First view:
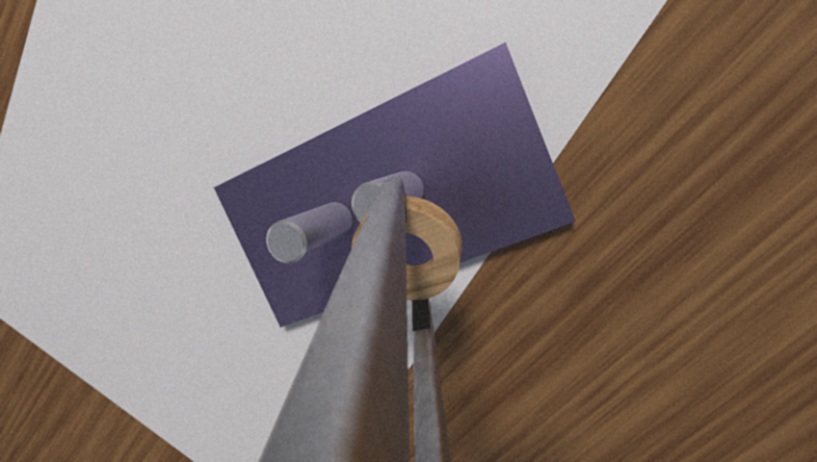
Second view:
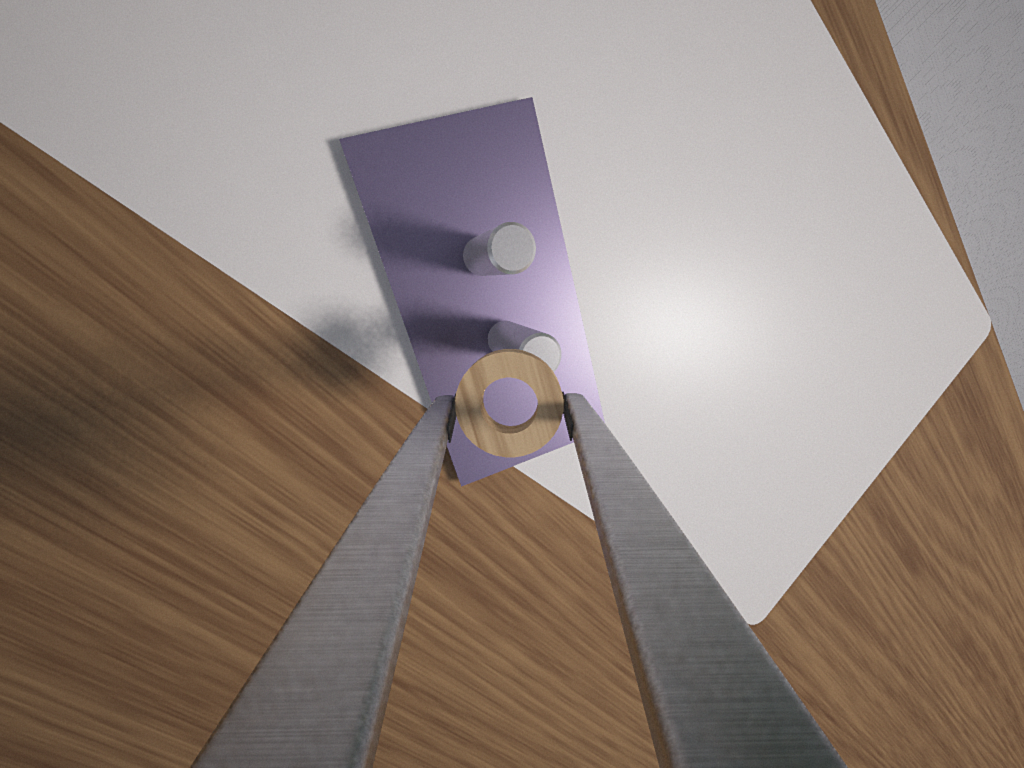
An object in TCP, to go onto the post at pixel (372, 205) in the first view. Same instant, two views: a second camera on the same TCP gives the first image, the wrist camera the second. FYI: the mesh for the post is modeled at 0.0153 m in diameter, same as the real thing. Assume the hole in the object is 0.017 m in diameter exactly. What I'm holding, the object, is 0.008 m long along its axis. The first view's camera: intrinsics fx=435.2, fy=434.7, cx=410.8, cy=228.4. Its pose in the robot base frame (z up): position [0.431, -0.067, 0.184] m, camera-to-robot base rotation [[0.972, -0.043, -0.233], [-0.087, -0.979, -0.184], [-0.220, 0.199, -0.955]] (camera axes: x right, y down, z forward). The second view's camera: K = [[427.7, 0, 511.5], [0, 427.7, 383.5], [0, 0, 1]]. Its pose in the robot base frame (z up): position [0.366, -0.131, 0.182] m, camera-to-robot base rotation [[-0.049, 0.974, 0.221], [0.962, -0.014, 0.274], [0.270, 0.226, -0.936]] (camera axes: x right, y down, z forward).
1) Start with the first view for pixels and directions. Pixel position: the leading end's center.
(409, 242)
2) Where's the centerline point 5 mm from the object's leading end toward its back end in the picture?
(406, 251)
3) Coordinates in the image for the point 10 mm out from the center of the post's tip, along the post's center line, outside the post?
(362, 210)
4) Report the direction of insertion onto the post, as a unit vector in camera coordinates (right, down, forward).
[0.22, -0.20, 0.96]
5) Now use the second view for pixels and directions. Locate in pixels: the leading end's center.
(510, 399)
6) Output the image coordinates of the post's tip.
(540, 356)
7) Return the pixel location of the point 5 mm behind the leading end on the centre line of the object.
(509, 403)
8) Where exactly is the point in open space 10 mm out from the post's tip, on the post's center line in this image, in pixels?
(551, 362)
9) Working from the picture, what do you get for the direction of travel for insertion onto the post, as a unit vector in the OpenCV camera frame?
[-0.27, -0.23, 0.94]
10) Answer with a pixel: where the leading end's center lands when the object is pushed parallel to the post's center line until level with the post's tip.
(505, 394)
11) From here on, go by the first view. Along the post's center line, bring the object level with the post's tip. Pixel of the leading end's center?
(414, 238)
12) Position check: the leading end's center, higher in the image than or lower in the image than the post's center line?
lower
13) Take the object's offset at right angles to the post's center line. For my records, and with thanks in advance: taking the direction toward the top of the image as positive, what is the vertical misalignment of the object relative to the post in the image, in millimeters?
-10 mm
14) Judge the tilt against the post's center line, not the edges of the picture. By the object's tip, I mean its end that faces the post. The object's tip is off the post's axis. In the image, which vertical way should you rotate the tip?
Down
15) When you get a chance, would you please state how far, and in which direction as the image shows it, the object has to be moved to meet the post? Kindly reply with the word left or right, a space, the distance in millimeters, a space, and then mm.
left 14 mm
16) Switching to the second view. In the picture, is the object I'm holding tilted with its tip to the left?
No
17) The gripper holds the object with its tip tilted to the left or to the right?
The tip is tilted to the right.
